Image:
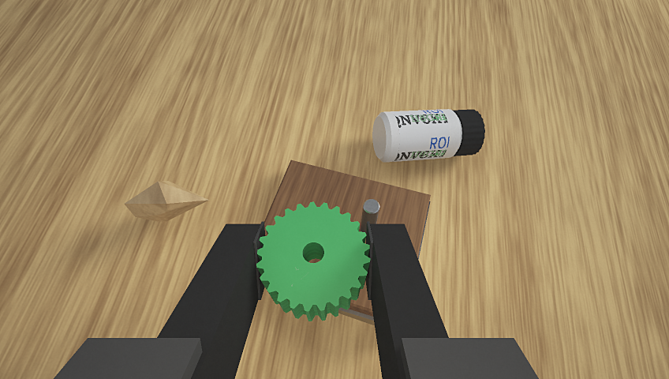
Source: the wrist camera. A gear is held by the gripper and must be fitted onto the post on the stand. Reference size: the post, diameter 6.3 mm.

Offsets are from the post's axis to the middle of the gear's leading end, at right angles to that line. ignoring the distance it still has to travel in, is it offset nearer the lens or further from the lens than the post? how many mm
nearer the lens, 25.4 mm
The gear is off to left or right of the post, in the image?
Left
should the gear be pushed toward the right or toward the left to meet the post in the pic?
toward the right
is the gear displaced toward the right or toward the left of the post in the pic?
toward the left
